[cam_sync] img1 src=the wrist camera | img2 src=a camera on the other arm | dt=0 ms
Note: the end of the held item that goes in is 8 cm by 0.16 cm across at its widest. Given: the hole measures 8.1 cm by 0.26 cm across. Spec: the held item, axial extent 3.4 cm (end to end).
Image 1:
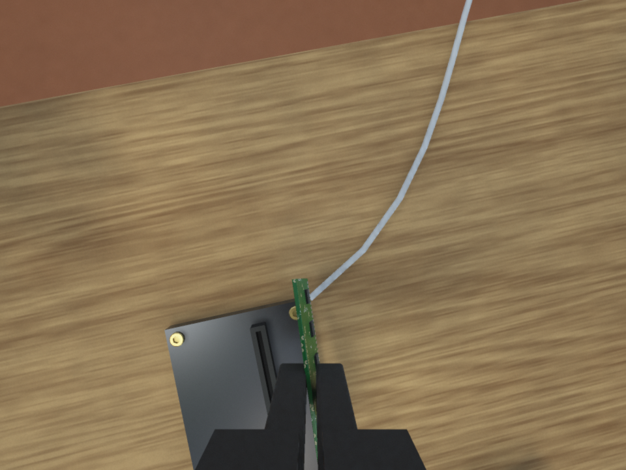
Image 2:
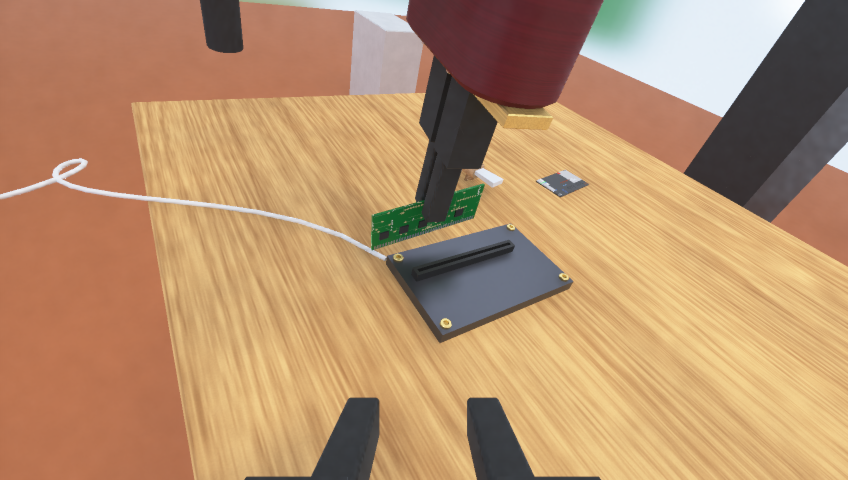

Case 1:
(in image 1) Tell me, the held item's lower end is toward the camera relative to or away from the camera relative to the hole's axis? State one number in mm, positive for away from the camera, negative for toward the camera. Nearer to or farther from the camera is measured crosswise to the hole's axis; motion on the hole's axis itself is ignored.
-25.5
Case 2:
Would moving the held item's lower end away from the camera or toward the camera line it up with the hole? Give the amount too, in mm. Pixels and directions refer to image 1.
away, 25.5 mm
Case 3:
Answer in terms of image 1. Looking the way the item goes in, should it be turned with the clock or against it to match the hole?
Against it
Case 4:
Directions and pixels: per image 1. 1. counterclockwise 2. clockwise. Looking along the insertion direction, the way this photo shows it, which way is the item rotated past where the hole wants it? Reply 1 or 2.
2
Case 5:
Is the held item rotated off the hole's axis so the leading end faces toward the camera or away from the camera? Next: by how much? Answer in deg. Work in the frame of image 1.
away, 7.6 deg
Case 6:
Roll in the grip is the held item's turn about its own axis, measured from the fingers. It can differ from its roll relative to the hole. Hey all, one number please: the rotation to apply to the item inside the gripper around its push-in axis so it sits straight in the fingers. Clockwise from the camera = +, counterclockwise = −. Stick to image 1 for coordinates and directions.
8.7°
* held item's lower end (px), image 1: (318, 363)
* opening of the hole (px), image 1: (275, 413)
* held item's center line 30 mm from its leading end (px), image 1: (310, 384)
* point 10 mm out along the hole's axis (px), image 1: (273, 425)
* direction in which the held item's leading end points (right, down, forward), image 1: [0.12, 0.14, 0.98]
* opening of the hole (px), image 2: (467, 255)
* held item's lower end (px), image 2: (425, 232)
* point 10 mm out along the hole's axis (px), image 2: (471, 245)
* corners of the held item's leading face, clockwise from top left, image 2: (373, 248), (470, 217), (471, 219), (374, 249)
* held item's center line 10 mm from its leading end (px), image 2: (426, 223)
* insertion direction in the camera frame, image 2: [-0.18, 0.75, 0.63]
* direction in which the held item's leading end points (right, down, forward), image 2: [-0.12, 0.61, 0.78]
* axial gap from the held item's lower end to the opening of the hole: 6.3 mm
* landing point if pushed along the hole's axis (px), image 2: (423, 239)
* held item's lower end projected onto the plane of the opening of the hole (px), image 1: (317, 358)
